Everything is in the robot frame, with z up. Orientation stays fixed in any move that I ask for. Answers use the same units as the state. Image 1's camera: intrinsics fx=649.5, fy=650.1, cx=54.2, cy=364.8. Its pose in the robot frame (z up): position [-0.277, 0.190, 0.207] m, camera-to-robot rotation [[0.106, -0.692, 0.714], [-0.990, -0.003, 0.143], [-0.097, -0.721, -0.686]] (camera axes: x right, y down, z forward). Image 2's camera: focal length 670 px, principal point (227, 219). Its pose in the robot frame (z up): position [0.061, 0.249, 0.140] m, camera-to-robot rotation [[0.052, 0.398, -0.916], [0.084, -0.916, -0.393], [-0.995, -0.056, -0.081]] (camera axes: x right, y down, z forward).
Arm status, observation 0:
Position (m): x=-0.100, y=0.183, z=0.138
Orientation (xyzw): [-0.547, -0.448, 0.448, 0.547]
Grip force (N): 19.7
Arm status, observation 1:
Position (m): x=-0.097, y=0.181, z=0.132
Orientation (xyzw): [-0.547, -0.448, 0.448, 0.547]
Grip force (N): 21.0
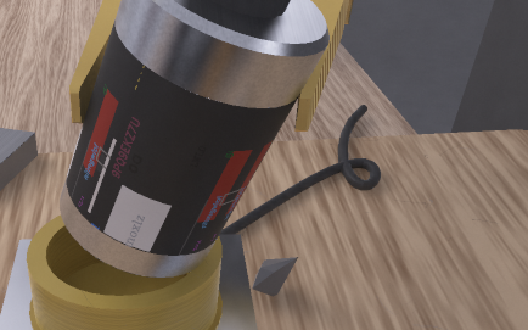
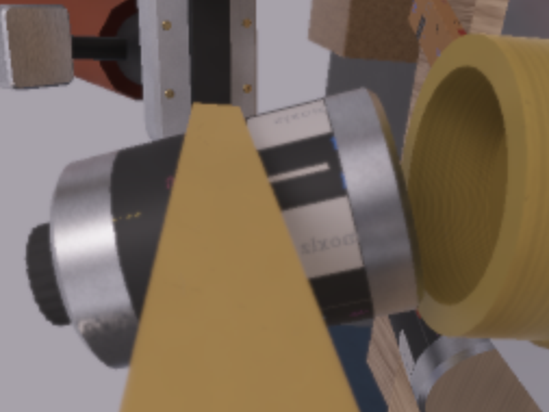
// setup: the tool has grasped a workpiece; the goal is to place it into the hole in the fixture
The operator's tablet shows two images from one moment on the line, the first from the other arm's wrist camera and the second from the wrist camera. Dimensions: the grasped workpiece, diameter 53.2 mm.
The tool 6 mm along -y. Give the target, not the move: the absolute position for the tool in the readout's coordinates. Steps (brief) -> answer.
Now at x=-0.097, y=0.181, z=0.132
Move by x=0.000, y=-0.006, z=0.000
x: -0.097 + 0.000 = -0.097
y: 0.181 - 0.006 = 0.175
z: 0.132 + 0.000 = 0.132
=> x=-0.097, y=0.175, z=0.132
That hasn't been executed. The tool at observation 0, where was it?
x=-0.100, y=0.183, z=0.138
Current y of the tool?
0.181 m
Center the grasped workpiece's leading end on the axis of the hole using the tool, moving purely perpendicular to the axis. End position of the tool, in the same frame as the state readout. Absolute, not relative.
x=-0.094, y=0.185, z=0.132
